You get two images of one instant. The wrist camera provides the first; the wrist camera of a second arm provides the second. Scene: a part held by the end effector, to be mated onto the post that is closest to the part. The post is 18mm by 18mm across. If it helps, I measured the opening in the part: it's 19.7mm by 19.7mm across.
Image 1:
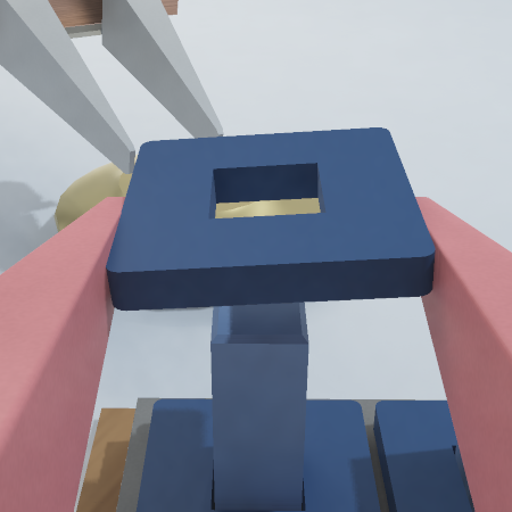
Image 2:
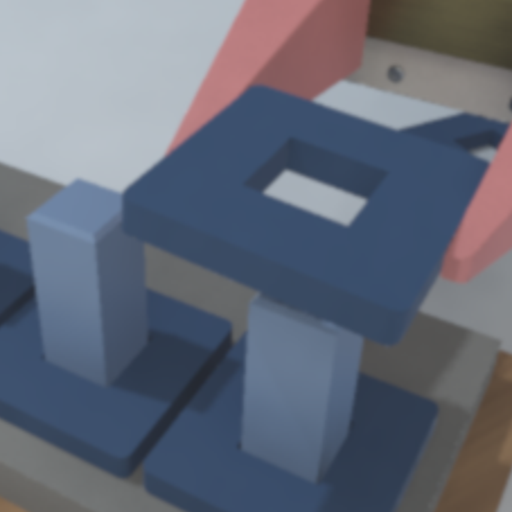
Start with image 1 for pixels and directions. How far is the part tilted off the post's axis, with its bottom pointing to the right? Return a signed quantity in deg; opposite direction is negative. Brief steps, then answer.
Bottom at [268, 225]
10 mm back along its center line: [265, 176]
If it were straight, that would be at [268, 175]
The difference has a component of 3.5 px to the left
At about 5.67 px/mm, that's 3.5 / 5.67 = 0.6 mm
Its back end leans asin(0.6 / 10) = 3° that way, so its bottom points to the right
Answer: 3
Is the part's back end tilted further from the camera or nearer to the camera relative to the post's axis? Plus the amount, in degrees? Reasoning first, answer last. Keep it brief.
Bottom at [268, 225]
10 mm back along its center line: [265, 176]
If it were straight, that would be at [268, 175]
The difference has a component of 0.7 px nearer to the camera
At about 2.32 px/mm, that's 0.7 / 2.32 = 0.3 mm
Its back end leans asin(0.3 / 10) = 2° that way, so its bottom points further from the camera
Answer: Nearer, 2°
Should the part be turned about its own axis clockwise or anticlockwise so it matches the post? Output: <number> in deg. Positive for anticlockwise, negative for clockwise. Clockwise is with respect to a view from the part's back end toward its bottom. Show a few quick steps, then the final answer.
Across its bottom, its midline runs from [131, 232] to [407, 218]
Matched to the post, that would run from [131, 232] to [407, 218]
So it's rolled about 0°
Answer: 0
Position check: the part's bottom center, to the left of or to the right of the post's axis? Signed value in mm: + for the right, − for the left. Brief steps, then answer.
Bottom at [268, 225], post at [259, 310]
Gap along the axis ≈ 17.9 mm
Pushed straight on, it lands at [266, 307]
Its miss has a component of 7.5 px to the right
Scale that way ≈ 5.19 px/mm
Offset = 7.5 / 5.19 = 1.4 mm
Answer: 1.4
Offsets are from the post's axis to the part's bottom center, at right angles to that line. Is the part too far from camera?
Yes
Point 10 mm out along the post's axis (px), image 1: [259, 266]
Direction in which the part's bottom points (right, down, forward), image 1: [0.07, 0.86, 0.50]
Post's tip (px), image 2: [312, 287]
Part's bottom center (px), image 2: [311, 212]
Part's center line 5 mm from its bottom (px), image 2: [315, 189]
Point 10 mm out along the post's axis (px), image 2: [317, 246]
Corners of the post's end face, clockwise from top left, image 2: [293, 253], [365, 278], [333, 325], [258, 296]
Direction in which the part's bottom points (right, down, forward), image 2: [-0.08, 0.80, 0.60]
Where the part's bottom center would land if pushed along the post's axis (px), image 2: [303, 288]
